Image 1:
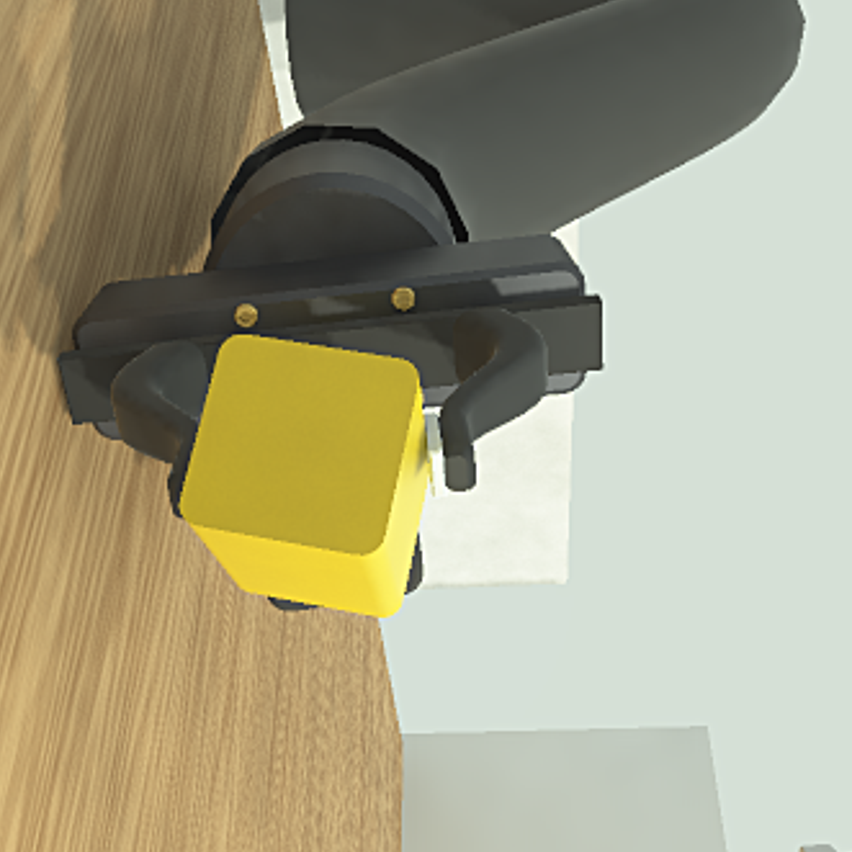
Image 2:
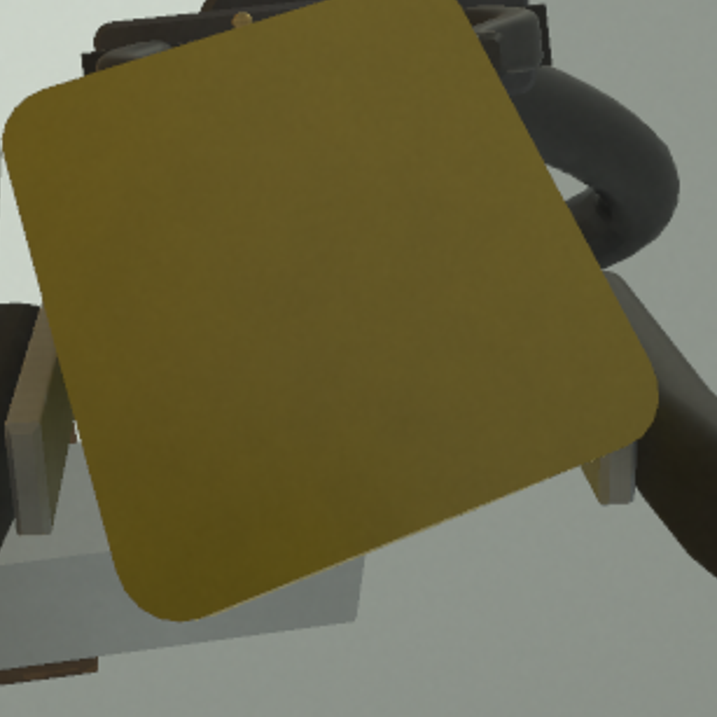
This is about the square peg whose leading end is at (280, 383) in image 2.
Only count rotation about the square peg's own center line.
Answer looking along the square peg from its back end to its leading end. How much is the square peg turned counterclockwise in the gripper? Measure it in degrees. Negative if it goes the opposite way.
17

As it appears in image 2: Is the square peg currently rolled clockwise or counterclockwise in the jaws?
counterclockwise
